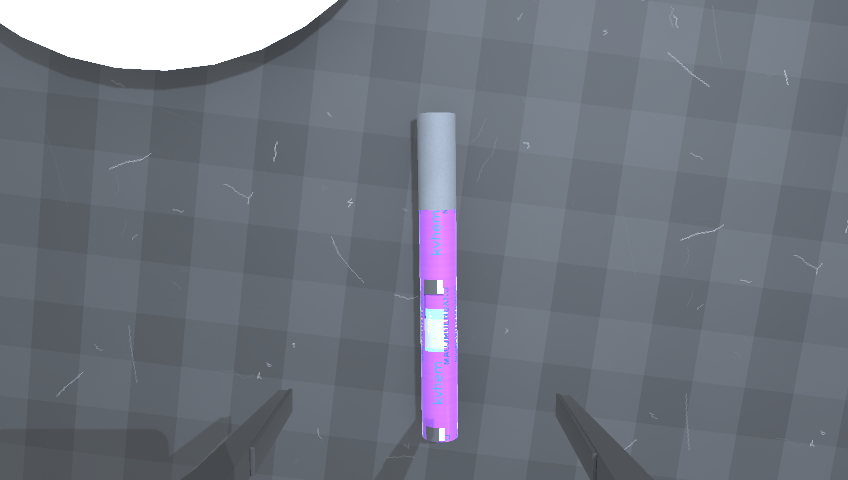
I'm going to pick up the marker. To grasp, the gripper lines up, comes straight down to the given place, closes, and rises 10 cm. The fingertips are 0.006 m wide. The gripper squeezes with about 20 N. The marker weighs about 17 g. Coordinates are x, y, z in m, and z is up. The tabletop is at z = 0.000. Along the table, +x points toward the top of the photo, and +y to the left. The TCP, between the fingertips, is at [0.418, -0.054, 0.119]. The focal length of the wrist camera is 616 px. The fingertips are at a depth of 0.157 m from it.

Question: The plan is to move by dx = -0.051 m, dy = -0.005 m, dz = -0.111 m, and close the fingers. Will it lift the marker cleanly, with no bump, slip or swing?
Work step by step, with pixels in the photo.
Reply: Open fingertips: [360, 423] and [512, 425]
Their height above the table: 0.008 m
Way in: clear.
The fingers overlap it by 0.008 m from their tips.
Width at the pads: 0.015 m
Once gripped, the pads press on it about 5° from head-on.
Weight: about 17 g
Center of mass: [438, 277], 0.066 m horizontally from the middle of where it's gripped
The pads can hold that.
Answer: Yes

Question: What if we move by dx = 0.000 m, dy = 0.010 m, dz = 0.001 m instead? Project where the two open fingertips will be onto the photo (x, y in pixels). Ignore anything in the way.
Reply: [253, 401] and [517, 405]

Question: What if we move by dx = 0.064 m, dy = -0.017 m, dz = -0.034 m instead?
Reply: [369, 152] and [592, 155]

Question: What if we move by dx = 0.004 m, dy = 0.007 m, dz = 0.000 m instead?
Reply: [265, 386] and [529, 390]

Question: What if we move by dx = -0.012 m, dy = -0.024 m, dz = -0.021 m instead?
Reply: [392, 416] and [623, 420]

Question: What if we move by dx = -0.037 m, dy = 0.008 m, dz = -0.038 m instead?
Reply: [295, 470] and [502, 473]

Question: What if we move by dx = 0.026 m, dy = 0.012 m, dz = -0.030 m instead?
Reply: [271, 281] and [495, 285]

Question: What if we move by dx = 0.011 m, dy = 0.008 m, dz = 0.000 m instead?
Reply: [261, 356] and [525, 360]
